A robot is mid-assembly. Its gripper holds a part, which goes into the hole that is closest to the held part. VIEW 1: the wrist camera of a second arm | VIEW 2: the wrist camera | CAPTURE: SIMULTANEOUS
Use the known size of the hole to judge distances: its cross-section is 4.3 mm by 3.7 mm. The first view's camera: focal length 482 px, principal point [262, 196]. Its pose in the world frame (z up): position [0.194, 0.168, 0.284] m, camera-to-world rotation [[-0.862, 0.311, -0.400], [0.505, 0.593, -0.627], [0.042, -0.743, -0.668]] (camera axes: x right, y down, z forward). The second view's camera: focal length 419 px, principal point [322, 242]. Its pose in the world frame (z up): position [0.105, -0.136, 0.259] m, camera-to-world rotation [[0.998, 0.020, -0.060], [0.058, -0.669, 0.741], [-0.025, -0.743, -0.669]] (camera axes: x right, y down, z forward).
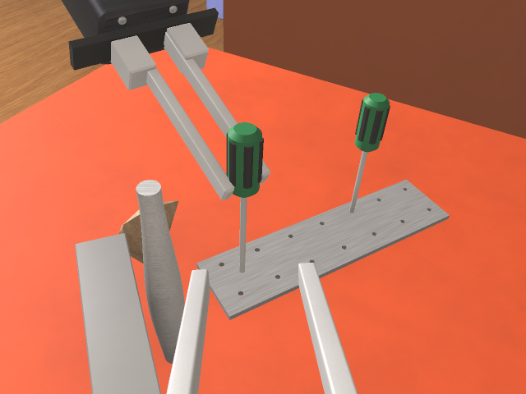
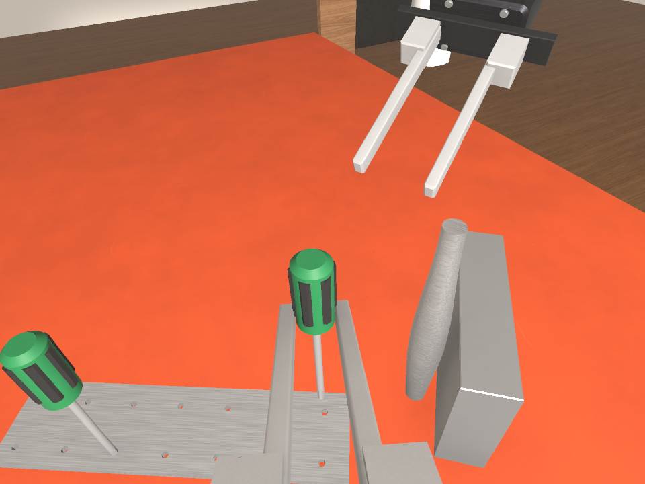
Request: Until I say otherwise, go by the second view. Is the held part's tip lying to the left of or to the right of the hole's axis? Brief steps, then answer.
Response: Tip at [321, 396], hole at [324, 412]
Gap along the axis ≈ 22.2 mm
Pushed straight in, it lands at [322, 414]
Its miss has a component of 2.6 px to the left
Scale that way ≈ 1.6 px/mm
Offset = 2.6 / 1.6 = 1.6 mm
So: left

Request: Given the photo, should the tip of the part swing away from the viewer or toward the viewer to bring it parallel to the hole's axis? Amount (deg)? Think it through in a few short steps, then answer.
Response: If it were straight, the part would be seen about 28° from end-on
It's seen about 27° from end-on
Its back end leans 28 - 27 = 1° toward the viewer, so its tip points away from the viewer
So: toward, 1°

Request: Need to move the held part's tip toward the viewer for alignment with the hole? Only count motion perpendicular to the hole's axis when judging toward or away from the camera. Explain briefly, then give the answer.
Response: The second view: tip at [321, 396], hole at [324, 412]
The first view: tip at [242, 271], hole at [240, 293]
Let g be the gap along the axis, d the offset away from the second view's camera, and s the offset to the right in the second view
s ≈ -1.6 mm
In the second view it looks 8.6 mm out along the axis: 0.44 g + 0.9 d + 0.01 s = 8.6
In the first view it looks 14.8 mm out along the axis: 0.6 g - 0.65 d - 0.46 s = 14.8
Solving: g = 22.1 mm, d = -1.2 mm
So: no

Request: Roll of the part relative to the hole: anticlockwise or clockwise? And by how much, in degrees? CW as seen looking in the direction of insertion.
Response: Hard to tell from this view: somewhere between 19° clockwise and 19° anticlockwise. A closer look or another angle would help.
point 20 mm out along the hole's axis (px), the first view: [241, 275]
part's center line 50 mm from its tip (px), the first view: [243, 217]
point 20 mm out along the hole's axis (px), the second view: [323, 396]
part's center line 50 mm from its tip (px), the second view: [317, 348]
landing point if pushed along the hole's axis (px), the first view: [241, 291]
